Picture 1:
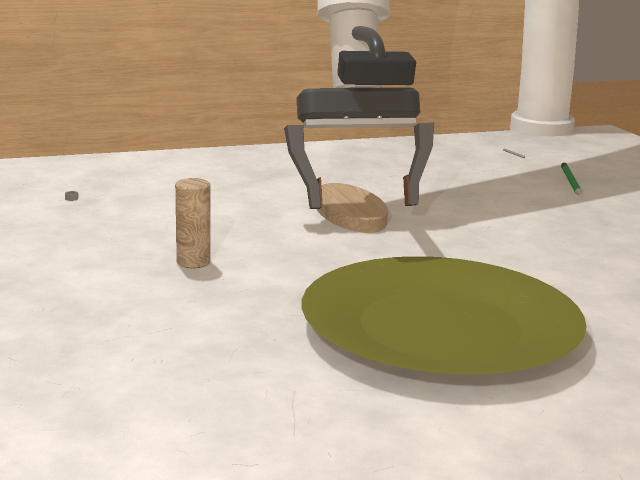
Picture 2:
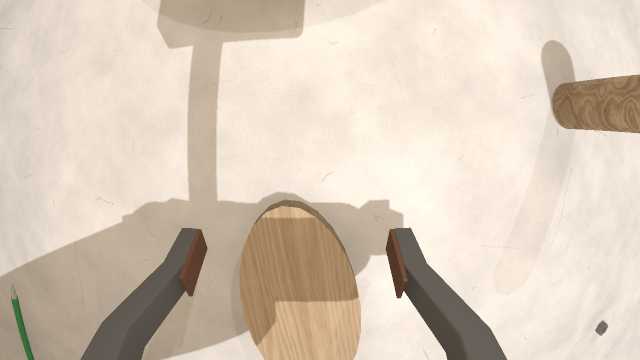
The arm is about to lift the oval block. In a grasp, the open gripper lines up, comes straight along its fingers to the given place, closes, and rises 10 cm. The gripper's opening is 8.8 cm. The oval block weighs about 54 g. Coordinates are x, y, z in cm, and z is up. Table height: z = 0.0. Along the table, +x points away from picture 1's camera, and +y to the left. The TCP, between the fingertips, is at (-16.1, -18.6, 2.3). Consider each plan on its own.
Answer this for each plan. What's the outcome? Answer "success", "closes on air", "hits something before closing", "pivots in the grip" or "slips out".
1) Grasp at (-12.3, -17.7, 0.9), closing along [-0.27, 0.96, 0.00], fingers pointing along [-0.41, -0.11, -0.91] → success
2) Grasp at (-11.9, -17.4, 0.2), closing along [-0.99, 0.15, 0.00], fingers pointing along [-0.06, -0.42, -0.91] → hits something before closing
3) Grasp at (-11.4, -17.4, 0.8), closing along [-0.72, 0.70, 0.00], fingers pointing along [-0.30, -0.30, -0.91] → success
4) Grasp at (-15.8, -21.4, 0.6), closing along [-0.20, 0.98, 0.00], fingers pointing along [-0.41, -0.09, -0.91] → hits something before closing
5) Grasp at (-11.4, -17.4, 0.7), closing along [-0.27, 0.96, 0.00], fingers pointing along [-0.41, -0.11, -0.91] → success
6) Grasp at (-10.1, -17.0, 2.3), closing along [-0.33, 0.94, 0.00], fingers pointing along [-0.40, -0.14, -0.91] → closes on air
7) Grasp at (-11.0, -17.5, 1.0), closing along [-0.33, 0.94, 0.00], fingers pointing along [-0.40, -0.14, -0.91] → success
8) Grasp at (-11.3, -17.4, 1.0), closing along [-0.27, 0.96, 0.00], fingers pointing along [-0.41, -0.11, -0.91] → success
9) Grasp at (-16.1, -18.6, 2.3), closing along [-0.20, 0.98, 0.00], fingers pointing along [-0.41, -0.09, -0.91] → closes on air
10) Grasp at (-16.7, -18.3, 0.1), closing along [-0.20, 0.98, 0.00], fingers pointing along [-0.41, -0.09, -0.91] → hits something before closing
